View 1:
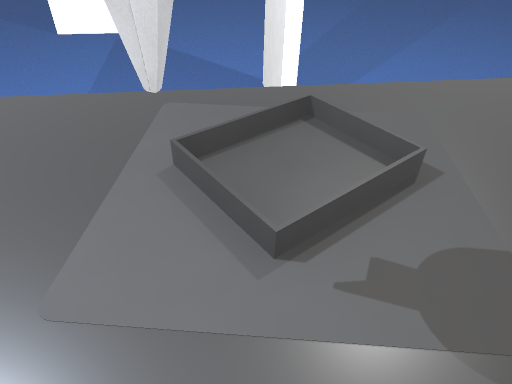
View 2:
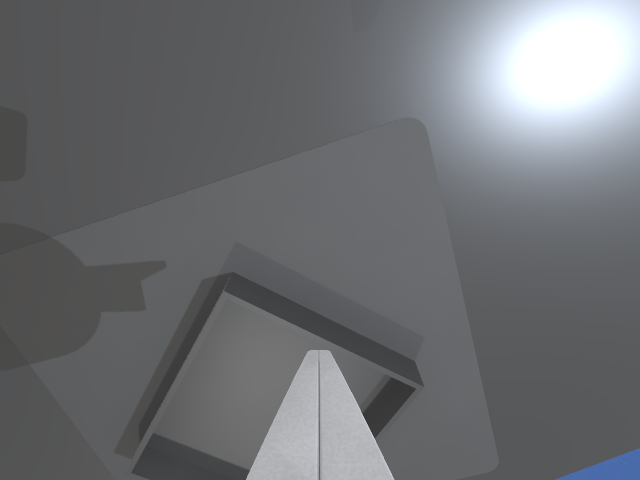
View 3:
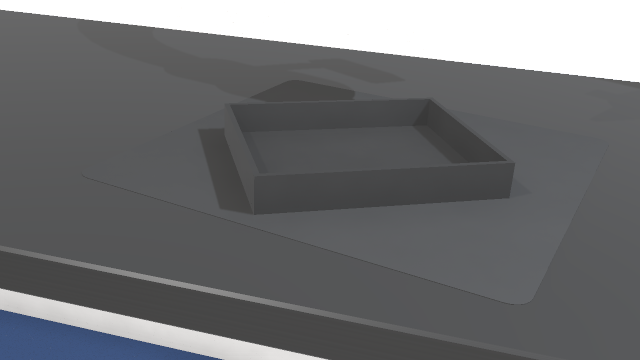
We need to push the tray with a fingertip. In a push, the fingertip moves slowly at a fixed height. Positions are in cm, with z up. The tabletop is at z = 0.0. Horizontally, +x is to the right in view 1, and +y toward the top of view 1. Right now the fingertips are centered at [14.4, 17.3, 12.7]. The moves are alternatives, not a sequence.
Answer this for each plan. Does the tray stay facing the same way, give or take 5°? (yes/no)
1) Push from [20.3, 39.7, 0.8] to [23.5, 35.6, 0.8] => no
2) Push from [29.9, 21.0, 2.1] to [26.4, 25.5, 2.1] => yes
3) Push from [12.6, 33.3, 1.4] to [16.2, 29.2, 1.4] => no
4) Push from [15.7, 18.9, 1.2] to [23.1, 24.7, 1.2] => no
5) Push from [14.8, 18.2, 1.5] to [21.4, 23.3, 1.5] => no
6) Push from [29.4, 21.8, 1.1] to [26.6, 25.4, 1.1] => yes
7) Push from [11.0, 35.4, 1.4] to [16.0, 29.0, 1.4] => no
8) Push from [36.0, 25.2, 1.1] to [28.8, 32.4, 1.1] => no
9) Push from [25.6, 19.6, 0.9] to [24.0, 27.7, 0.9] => yes
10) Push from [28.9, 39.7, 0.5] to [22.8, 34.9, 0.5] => no
